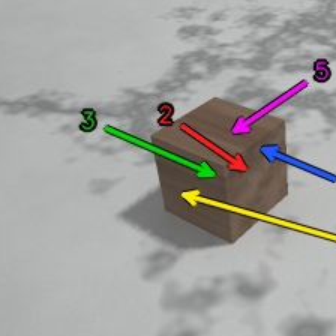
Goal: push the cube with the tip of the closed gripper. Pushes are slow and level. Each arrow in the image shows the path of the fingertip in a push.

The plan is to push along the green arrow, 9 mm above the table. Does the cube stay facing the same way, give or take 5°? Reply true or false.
true
